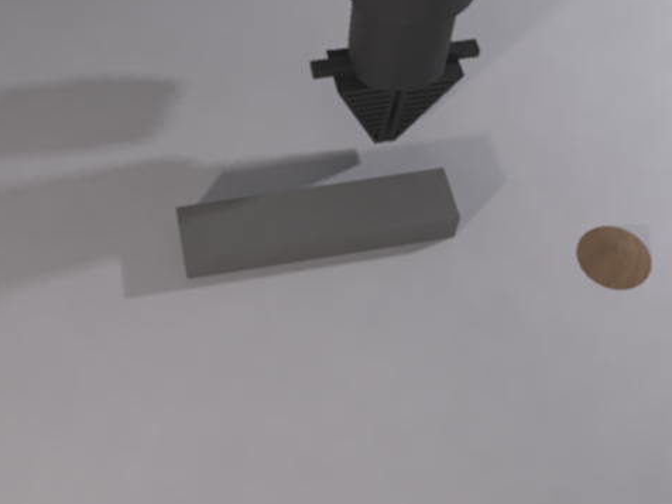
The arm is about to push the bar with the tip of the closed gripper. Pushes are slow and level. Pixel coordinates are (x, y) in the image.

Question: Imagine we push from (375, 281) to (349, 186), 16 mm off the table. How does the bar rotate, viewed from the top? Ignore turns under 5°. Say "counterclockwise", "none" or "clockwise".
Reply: counterclockwise
